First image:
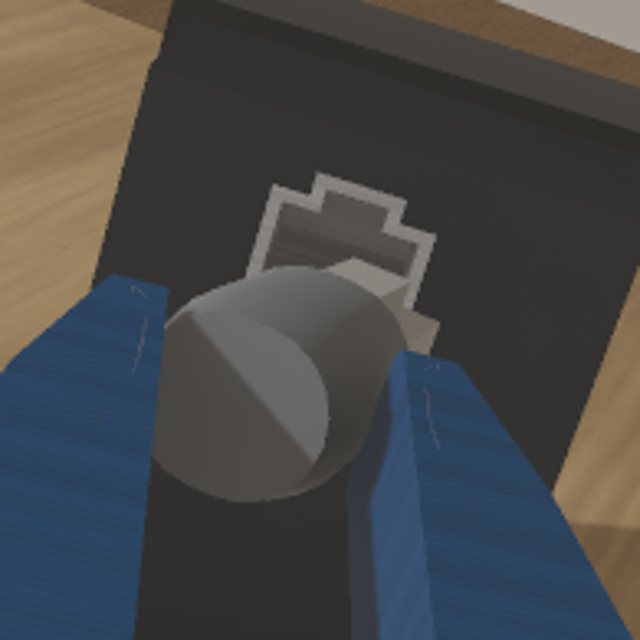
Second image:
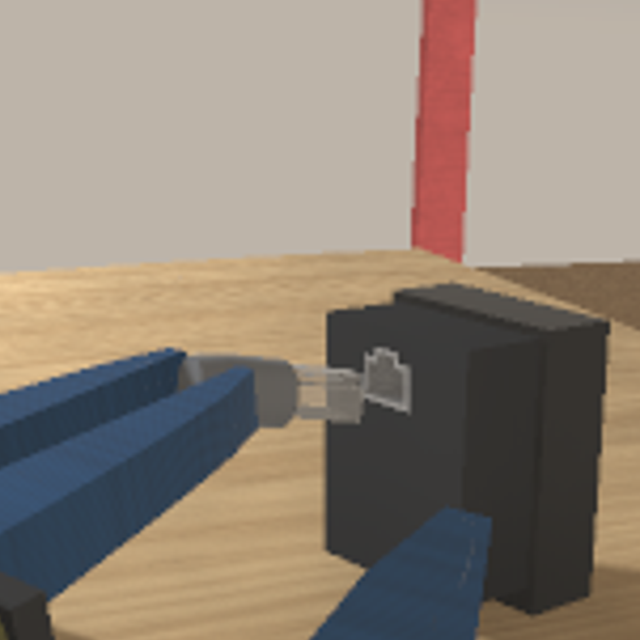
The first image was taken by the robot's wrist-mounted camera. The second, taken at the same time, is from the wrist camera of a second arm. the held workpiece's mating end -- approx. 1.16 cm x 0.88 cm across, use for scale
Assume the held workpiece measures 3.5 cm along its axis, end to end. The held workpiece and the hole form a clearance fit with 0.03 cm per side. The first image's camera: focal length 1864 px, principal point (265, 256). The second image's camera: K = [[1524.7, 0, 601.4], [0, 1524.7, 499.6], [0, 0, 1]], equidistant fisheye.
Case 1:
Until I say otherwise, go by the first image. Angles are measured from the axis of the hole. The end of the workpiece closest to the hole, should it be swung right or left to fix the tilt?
It should be swung left.
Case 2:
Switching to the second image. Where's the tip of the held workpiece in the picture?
(350, 399)
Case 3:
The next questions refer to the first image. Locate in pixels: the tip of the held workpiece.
(359, 332)
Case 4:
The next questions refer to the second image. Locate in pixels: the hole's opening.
(385, 382)
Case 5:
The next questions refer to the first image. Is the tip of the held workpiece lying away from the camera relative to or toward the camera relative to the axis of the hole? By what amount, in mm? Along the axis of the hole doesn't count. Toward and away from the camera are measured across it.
1.1 mm away
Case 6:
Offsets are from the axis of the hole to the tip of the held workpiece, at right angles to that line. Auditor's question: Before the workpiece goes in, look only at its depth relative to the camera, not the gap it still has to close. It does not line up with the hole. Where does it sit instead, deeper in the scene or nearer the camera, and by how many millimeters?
Deeper in the scene, 1.1 mm
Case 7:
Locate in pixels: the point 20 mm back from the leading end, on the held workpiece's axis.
(293, 370)
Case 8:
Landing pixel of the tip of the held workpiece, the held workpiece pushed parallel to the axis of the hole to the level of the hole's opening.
(372, 281)
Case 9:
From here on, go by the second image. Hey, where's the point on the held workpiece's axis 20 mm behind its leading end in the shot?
(260, 391)
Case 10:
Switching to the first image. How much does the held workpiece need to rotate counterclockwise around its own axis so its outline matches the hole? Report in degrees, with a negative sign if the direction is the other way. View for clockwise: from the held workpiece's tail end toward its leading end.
2
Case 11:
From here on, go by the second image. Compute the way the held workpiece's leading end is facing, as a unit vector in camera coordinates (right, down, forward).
[0.78, 0.04, 0.62]
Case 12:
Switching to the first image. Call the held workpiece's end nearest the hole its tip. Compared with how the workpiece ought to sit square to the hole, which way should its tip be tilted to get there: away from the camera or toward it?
Toward it
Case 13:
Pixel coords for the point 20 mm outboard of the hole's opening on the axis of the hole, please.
(311, 346)
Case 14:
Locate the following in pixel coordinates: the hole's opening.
(338, 260)
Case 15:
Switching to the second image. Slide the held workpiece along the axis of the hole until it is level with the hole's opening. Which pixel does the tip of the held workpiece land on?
(396, 390)
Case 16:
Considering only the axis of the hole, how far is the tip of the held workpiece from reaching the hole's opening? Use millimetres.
12.0 mm
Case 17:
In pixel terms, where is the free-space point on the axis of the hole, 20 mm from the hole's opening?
(308, 397)
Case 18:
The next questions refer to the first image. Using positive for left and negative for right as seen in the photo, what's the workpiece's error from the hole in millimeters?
-3.2 mm
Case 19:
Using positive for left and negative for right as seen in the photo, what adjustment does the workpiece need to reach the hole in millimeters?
+3.2 mm
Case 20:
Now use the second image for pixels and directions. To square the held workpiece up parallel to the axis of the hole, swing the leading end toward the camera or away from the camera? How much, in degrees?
8° away
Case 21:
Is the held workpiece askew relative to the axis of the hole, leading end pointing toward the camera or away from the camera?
Toward
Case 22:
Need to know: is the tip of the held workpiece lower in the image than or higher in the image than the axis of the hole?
Lower
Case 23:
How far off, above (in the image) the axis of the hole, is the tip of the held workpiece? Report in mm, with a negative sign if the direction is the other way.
-2.0
